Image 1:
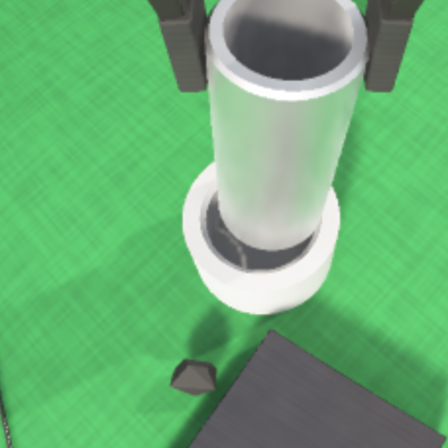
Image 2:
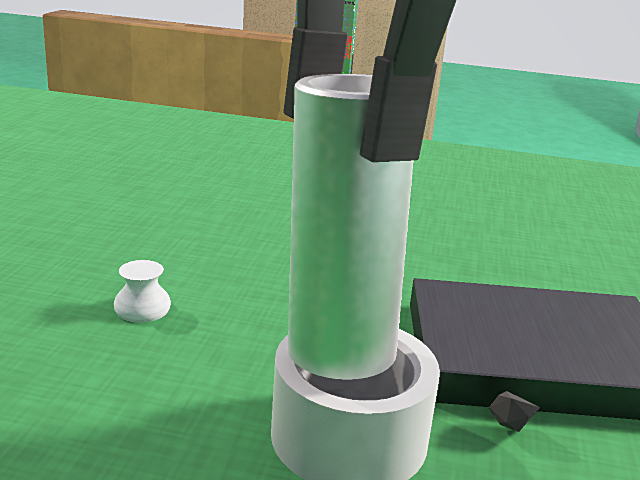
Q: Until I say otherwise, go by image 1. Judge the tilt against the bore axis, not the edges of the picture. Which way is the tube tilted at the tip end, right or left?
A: Left
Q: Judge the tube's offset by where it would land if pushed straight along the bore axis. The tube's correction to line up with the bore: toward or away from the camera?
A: Toward
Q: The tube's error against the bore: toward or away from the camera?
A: Away
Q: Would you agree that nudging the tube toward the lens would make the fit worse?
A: No
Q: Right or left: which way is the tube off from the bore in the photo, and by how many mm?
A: Right, 4 mm
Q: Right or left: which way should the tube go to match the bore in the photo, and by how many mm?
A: Left, 4 mm
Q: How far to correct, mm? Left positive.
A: 4 mm
